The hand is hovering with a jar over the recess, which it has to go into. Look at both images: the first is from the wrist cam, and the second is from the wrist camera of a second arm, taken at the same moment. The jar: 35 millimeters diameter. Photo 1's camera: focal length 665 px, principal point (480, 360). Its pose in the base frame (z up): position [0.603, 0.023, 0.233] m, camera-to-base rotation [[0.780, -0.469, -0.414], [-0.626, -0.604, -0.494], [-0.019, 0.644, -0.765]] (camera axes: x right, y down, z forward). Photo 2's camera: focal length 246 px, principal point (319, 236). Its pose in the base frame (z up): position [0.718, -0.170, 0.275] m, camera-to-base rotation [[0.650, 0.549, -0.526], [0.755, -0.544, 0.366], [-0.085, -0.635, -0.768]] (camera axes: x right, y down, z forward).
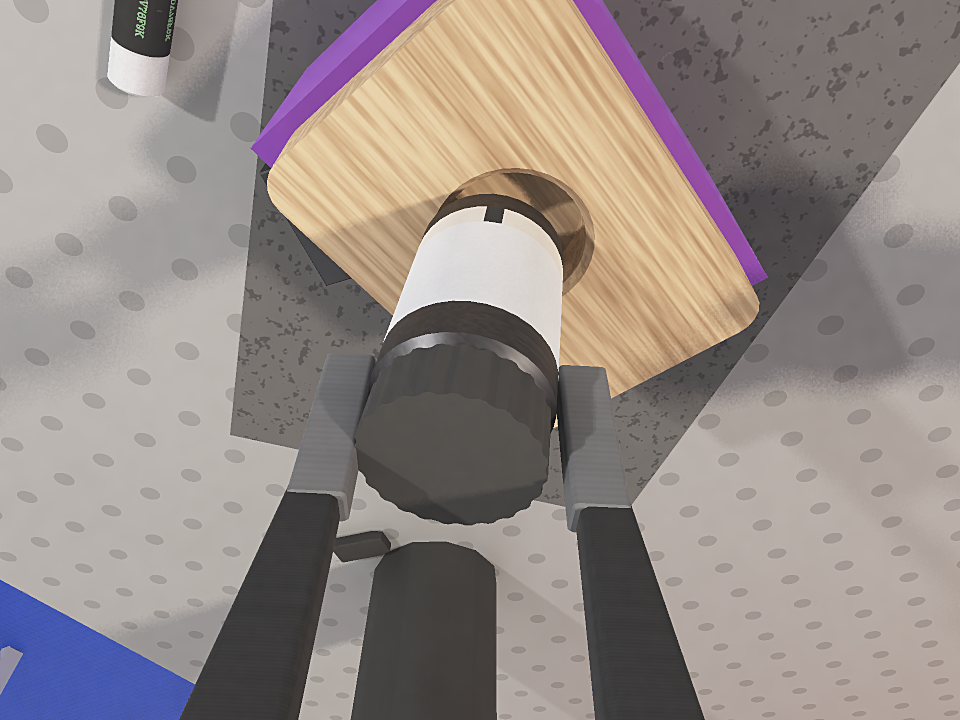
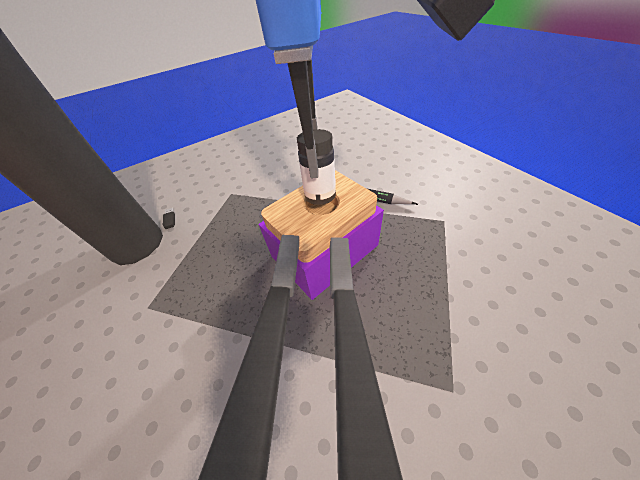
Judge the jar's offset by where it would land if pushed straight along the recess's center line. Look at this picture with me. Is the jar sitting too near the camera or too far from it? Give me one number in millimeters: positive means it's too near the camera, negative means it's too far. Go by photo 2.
-5.0 mm
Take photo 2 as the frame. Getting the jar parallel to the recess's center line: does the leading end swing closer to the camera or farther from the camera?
Farther
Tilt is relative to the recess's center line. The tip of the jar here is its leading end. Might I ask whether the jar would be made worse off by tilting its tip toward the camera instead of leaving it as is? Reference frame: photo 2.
Yes
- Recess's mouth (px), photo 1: (512, 245)
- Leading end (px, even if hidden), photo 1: (492, 255)
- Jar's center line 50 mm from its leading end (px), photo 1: (464, 392)
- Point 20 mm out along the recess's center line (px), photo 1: (513, 291)
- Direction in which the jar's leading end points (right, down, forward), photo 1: [0.12, -0.64, 0.76]
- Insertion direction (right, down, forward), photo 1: [0.02, -0.64, 0.76]
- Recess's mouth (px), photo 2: (321, 201)
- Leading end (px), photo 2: (320, 196)
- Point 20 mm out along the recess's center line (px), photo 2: (319, 187)
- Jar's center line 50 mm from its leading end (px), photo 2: (316, 154)
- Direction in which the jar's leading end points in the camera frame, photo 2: [0.08, 0.71, 0.70]
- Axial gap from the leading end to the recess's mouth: 3.7 mm
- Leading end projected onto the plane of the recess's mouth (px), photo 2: (320, 199)
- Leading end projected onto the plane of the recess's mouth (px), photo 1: (492, 248)
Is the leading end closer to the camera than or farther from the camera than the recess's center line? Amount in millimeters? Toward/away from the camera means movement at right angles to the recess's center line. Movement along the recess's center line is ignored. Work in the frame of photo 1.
Farther, 0.5 mm
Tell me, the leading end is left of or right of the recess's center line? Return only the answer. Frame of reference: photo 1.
Left
